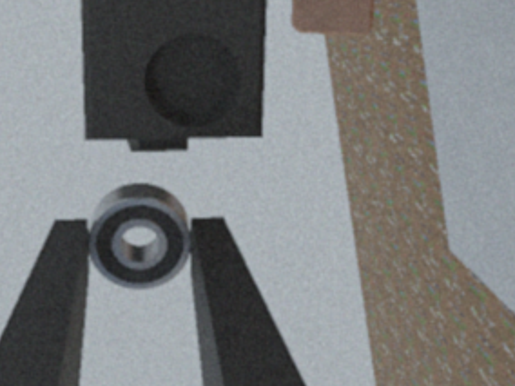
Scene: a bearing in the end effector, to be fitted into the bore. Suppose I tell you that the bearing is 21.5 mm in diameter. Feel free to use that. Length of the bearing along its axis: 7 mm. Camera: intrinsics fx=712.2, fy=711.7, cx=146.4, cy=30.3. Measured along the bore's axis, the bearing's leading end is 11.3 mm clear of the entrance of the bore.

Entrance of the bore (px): [193, 80]
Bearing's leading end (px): [139, 228]
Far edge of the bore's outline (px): [199, 126]
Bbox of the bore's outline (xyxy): [144, 33, 241, 126]
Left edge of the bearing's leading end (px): [90, 235]
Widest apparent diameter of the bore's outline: 98 px
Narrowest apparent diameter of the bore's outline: 92 px
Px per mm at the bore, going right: 4.5
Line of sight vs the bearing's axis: 30°
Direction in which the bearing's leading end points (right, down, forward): [-0.02, -0.24, 0.97]
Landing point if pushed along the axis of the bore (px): [138, 203]
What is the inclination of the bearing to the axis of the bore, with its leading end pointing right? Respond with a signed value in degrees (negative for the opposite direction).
1
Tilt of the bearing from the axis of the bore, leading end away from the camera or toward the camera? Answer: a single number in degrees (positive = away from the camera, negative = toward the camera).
0
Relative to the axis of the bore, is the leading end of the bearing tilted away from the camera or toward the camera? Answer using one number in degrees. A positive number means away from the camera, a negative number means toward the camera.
0
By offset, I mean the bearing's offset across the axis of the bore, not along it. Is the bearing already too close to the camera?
No
